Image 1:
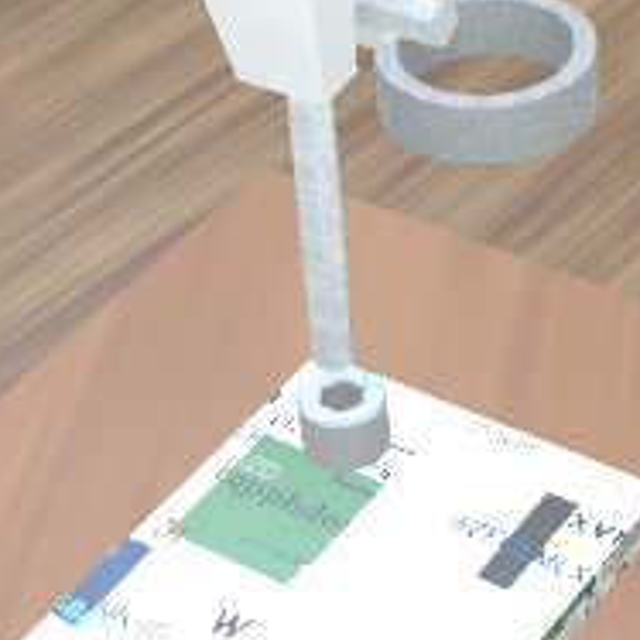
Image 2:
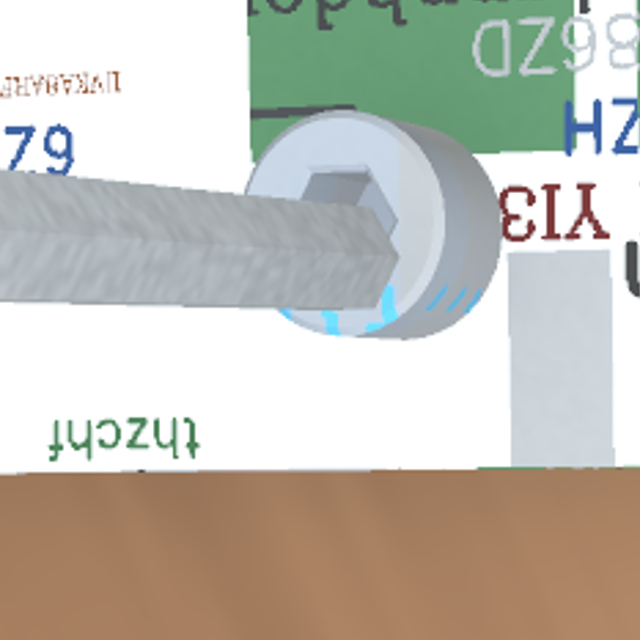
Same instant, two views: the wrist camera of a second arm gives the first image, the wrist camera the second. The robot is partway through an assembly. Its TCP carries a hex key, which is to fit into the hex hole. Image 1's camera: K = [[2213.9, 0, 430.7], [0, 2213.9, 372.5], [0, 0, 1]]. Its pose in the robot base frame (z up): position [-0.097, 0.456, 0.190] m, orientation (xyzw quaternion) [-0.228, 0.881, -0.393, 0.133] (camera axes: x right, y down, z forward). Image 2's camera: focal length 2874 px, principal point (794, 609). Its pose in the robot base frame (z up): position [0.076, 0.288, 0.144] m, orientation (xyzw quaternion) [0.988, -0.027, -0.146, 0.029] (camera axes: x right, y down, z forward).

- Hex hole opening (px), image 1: (341, 394)
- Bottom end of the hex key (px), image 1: (334, 359)
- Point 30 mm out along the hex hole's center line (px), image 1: (318, 185)
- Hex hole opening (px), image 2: (337, 222)
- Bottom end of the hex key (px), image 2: (350, 259)
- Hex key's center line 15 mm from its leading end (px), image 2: (189, 249)
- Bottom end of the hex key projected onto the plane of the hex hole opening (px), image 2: (379, 262)
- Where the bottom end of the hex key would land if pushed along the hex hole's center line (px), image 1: (336, 379)
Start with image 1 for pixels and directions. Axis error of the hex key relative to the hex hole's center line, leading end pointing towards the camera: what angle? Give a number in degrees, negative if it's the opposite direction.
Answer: +1
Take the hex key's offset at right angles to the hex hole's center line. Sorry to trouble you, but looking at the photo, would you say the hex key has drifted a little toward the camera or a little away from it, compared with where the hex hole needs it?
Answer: away
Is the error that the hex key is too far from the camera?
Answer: Yes
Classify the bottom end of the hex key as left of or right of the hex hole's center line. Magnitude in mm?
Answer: 0 mm
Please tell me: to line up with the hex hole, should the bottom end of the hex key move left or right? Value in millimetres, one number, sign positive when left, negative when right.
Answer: 0
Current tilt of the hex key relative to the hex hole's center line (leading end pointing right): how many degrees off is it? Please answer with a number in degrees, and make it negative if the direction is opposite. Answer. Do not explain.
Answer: -1
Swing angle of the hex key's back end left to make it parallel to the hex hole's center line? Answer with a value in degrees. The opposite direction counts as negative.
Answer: +1
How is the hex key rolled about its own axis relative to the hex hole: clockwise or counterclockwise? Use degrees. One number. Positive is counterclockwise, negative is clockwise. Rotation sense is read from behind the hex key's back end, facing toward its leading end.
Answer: 0
